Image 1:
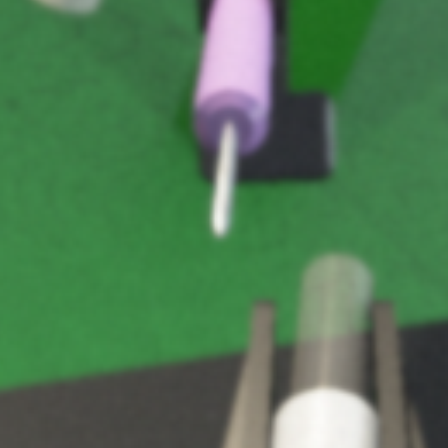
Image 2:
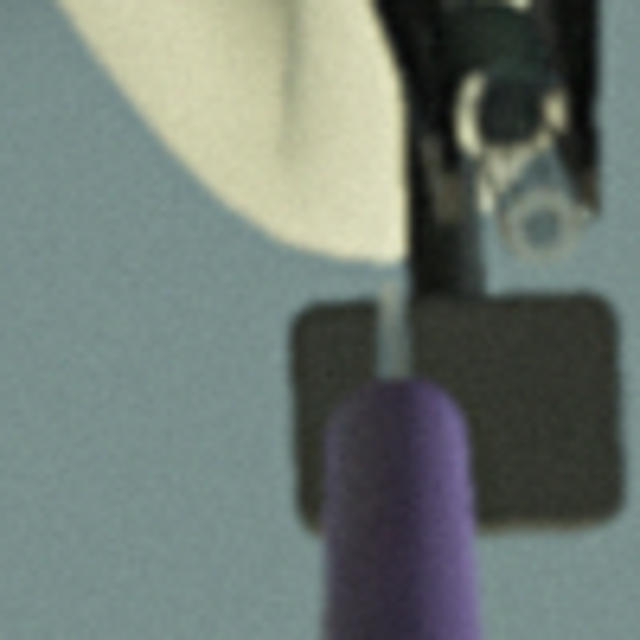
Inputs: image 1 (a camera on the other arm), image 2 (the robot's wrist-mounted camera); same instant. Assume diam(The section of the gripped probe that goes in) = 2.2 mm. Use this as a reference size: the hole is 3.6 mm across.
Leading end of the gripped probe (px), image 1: [218, 236]
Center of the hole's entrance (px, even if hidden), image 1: [338, 280]
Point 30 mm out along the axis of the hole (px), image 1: [346, 156]
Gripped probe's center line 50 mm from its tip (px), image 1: [233, 100]
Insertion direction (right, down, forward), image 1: [-0.05, 0.55, -0.83]
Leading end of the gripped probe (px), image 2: [391, 281]
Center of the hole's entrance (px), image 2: [543, 226]
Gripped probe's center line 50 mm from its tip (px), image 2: [397, 489]
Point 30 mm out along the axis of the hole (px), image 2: [588, 375]
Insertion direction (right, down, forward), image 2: [-0.07, -0.54, 0.84]
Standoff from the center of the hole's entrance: 7 mm
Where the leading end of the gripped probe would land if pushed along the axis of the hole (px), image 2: [385, 248]
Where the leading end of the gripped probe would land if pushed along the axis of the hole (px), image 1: [212, 269]
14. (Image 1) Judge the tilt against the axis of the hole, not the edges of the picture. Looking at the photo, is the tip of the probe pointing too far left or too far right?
It's pointing too far right.
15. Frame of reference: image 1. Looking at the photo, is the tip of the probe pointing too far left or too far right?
It's pointing too far right.
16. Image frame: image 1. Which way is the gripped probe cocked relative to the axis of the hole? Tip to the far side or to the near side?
Near side
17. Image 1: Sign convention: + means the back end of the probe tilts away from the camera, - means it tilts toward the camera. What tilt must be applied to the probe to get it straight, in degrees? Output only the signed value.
-9
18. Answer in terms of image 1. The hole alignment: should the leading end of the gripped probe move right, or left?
Right
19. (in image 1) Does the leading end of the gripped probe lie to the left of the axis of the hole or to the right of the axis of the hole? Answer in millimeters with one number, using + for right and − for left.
-15
